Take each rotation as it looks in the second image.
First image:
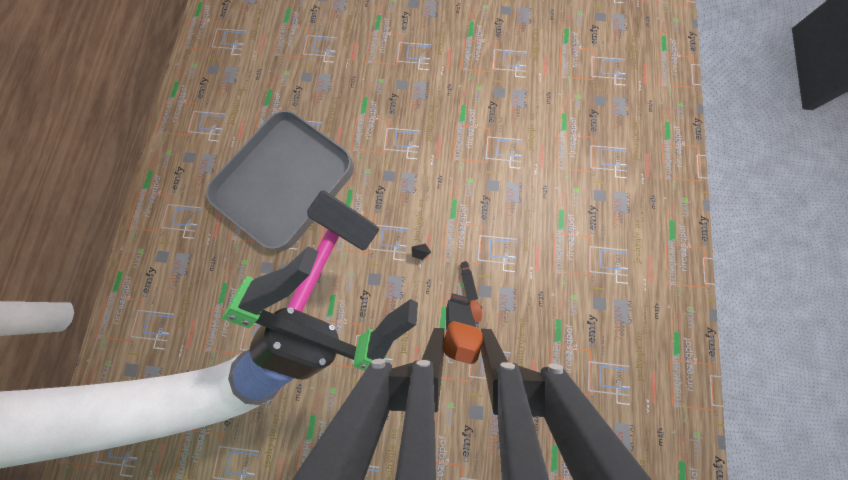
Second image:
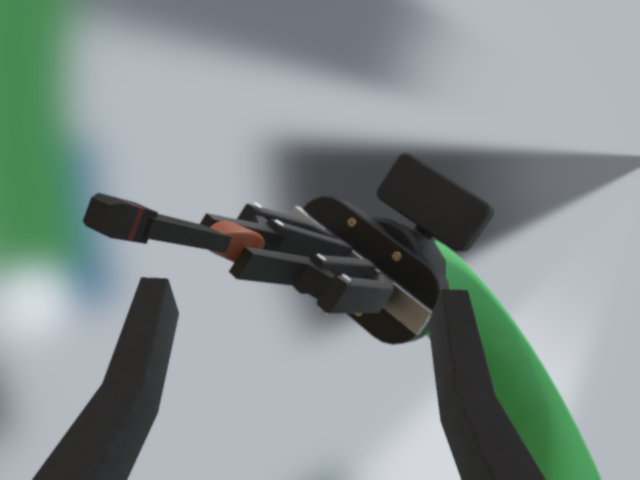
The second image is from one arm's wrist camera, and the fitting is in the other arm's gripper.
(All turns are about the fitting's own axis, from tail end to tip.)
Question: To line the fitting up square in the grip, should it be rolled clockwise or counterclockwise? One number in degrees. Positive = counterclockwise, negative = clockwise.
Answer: -15
